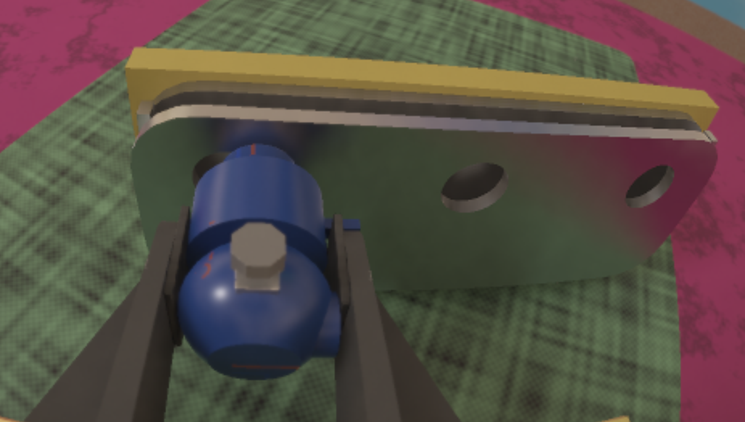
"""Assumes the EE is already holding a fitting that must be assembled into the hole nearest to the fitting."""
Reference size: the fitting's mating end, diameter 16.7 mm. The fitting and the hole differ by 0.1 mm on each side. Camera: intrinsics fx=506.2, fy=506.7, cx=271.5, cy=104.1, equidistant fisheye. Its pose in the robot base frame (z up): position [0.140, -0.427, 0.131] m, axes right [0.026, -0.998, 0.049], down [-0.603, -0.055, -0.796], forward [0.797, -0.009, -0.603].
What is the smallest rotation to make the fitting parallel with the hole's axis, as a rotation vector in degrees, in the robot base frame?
[0, 0, -1]

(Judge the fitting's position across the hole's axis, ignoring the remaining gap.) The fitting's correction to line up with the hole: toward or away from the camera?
Away

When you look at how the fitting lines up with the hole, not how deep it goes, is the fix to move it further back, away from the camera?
Yes

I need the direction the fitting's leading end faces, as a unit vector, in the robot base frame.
[1.00, 0.03, 0.00]

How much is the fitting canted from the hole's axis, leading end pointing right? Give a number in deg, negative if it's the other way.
-1

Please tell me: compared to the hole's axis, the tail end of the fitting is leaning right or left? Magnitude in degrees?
1° right

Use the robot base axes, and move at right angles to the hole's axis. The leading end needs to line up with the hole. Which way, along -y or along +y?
+y

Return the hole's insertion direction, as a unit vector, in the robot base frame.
[1.00, 0.00, 0.00]
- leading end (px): (258, 171)
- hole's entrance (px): (229, 180)
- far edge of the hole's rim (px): (228, 205)
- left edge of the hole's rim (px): (191, 176)
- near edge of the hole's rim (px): (231, 152)
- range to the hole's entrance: 11.3 cm
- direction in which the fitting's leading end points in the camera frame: [0.00, -0.60, 0.80]
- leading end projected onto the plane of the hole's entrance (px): (258, 170)
